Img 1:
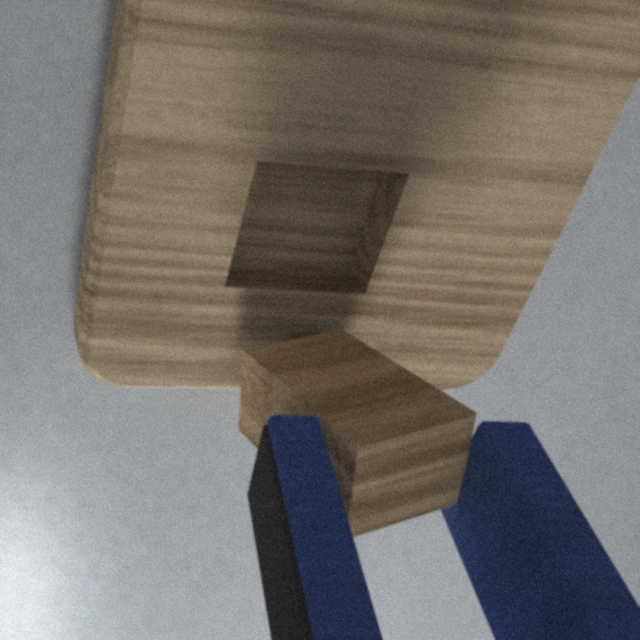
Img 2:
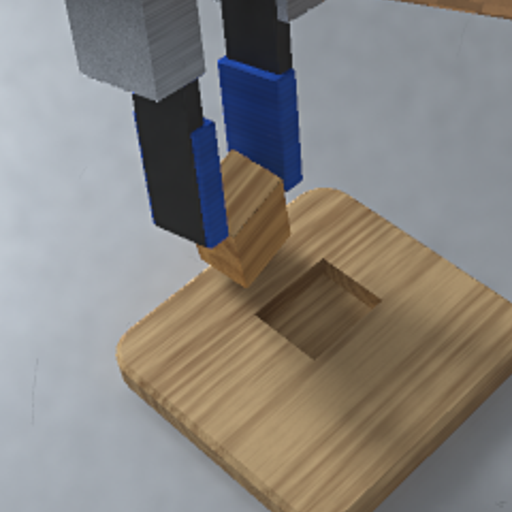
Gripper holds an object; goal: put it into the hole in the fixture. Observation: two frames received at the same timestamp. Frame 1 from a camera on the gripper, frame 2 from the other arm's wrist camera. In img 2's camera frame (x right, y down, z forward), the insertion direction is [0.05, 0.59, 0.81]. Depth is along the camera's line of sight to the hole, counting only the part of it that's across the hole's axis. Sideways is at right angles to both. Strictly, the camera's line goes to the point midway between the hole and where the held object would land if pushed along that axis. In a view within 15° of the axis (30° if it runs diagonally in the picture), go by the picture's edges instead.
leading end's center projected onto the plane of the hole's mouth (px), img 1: (278, 362)

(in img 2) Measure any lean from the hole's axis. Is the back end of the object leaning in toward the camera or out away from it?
toward

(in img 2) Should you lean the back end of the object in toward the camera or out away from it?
away

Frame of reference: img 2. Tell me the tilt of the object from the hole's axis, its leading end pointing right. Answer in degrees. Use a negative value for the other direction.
2

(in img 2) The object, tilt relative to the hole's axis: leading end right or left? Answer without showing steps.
right
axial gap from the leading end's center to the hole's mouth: 5 mm
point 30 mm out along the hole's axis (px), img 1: (405, 323)
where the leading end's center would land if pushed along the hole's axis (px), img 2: (248, 259)
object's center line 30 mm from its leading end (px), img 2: (233, 195)
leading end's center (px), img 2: (246, 247)
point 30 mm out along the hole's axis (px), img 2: (313, 237)
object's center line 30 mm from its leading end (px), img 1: (403, 470)
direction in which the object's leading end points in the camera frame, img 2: [0.04, 0.38, 0.92]
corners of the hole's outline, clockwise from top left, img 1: (256, 160), (409, 173), (365, 292), (224, 286)
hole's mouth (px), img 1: (314, 231)
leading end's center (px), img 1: (289, 378)
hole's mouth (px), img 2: (318, 307)

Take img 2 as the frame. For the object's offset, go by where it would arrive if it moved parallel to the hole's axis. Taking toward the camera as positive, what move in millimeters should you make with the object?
21 mm

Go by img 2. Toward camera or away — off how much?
21 mm away from the camera.

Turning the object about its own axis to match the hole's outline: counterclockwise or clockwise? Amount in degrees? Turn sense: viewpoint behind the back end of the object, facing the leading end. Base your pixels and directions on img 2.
clockwise, 8°

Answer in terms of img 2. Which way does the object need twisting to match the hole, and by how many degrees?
Clockwise, 8°

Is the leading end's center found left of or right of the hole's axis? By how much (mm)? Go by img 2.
left, 19 mm

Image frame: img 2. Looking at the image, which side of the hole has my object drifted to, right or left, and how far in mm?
Left, 19 mm
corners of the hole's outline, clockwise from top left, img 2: (254, 314), (322, 258), (382, 300), (314, 360)
